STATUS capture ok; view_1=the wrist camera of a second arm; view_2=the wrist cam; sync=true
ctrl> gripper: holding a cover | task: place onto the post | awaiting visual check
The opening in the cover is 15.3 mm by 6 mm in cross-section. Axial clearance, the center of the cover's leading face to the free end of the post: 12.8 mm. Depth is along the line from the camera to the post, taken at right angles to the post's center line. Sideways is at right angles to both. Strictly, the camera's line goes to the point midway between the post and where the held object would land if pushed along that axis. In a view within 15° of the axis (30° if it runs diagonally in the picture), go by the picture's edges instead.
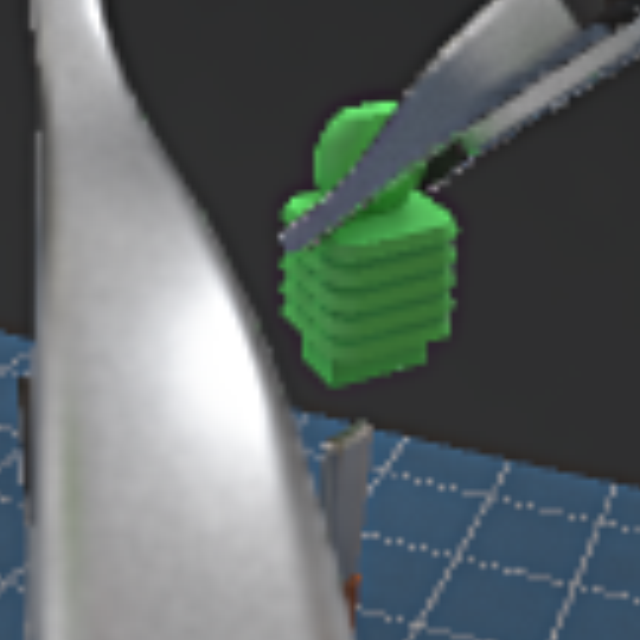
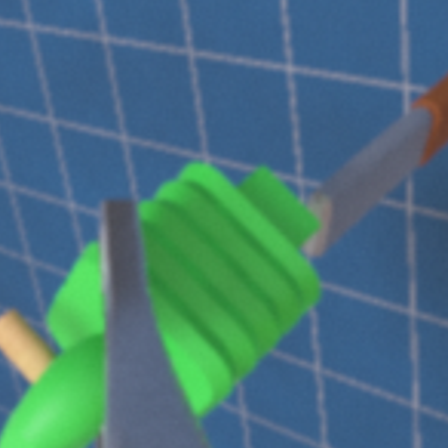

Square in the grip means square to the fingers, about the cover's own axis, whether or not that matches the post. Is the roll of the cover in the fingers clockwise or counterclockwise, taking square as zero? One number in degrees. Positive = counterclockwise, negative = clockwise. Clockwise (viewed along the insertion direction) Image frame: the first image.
-25
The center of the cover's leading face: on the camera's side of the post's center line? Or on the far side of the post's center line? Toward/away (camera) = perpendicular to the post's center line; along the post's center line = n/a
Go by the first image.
Far side
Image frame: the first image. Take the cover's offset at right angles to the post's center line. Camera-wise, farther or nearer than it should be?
Farther
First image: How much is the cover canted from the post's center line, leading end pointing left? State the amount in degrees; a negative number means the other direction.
-2
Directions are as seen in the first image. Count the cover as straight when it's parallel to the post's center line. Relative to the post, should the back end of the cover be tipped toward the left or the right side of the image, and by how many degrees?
Toward the right side, 2 degrees
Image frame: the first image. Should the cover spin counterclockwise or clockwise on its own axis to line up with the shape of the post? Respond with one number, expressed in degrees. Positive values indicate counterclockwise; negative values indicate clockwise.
+25
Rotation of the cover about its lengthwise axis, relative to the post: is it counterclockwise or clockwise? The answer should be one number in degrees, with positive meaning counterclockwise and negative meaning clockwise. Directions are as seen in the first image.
-25
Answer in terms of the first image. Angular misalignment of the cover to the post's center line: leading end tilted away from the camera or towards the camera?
Away
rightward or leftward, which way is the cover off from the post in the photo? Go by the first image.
rightward
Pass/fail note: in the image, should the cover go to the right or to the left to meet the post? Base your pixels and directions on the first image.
To the left
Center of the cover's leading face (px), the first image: (364,361)
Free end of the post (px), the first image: (348,431)
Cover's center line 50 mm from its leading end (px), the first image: (370,135)
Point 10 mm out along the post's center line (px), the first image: (352,389)
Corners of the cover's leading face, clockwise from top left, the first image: (301,359), (395,335), (427,363), (331,389)
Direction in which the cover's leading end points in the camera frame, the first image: [0.04, 0.95, 0.30]
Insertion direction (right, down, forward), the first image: [-0.01, 0.97, 0.25]
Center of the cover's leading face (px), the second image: (263,227)
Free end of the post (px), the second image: (311,228)
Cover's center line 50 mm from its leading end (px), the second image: (46,427)
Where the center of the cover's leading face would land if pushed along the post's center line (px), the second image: (306,190)
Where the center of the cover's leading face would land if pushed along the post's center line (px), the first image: (359,415)
